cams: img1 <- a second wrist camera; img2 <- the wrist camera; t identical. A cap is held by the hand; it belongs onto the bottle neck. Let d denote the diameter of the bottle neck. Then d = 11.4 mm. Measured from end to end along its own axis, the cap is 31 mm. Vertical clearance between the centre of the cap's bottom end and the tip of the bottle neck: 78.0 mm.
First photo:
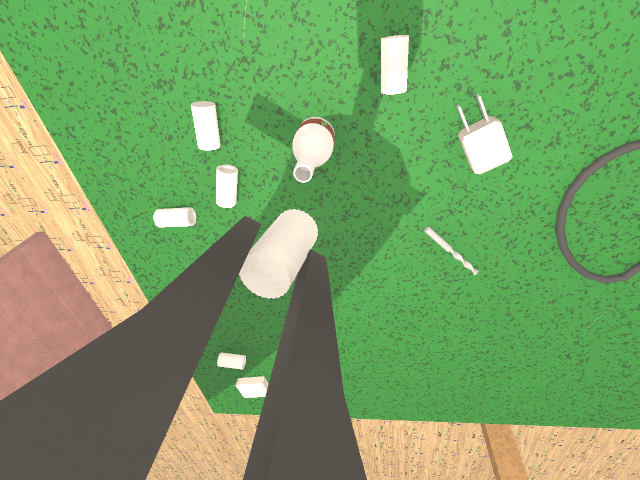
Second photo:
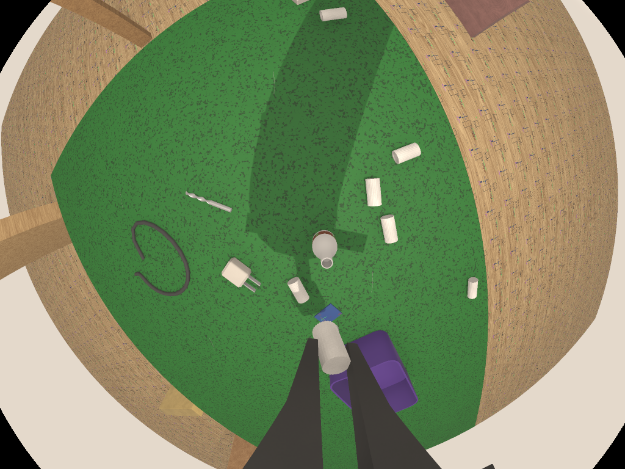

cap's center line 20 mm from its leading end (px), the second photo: (332, 352)
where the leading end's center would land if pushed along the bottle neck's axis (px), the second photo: (321, 277)
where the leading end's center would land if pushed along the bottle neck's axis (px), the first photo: (319, 153)
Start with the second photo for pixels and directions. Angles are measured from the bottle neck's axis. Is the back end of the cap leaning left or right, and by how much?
Right, 9.9°
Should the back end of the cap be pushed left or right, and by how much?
Left, 9.9°
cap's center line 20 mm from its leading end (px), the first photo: (277, 257)
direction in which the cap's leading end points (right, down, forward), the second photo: [-0.19, -0.33, 0.93]
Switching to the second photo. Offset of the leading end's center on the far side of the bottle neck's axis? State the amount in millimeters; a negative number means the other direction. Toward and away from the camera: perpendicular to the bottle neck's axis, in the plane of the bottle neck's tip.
14.7
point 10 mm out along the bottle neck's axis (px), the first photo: (300, 181)
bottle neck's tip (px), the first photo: (302, 173)
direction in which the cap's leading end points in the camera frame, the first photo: [0.26, -0.48, 0.84]
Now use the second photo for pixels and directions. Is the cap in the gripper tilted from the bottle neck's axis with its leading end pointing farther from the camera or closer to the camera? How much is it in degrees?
3.3° closer
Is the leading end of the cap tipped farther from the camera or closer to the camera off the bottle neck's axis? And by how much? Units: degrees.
3.3° closer
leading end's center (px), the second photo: (324, 330)
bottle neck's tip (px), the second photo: (327, 263)
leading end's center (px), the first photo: (296, 229)
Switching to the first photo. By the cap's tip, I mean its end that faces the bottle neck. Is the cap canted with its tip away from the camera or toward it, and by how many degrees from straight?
Tip away from the camera, 2.3°
